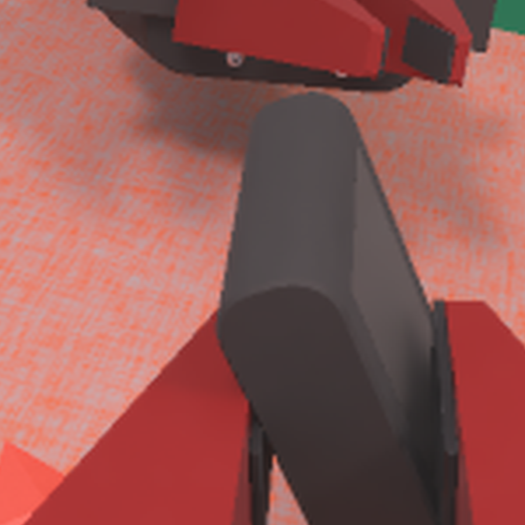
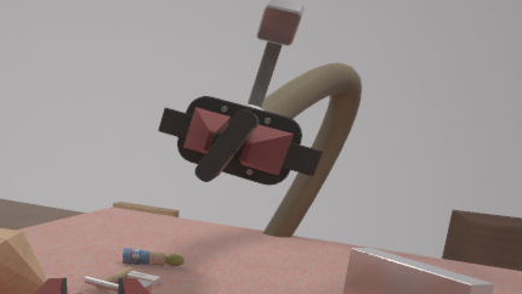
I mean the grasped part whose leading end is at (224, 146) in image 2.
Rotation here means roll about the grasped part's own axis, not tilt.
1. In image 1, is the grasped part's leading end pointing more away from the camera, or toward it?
away
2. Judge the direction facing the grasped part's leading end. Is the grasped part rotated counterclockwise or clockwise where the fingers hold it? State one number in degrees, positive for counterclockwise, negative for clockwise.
-19.6
